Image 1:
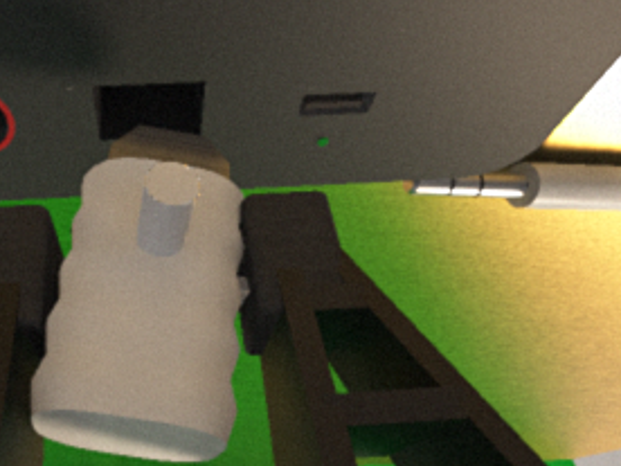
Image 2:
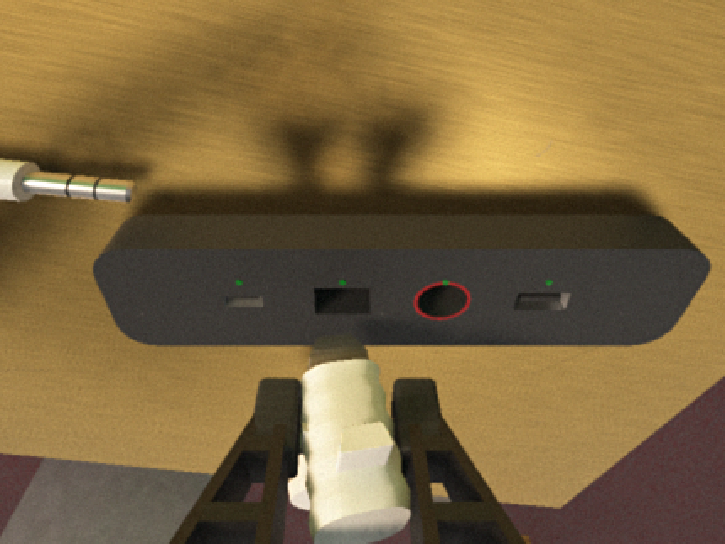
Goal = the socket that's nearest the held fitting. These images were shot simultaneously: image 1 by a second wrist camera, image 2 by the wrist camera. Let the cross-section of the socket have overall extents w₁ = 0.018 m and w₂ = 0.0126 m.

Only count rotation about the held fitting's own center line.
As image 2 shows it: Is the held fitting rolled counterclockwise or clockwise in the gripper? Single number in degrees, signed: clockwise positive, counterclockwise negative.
7
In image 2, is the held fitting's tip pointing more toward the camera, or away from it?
Away
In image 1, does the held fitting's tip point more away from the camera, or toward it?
Away
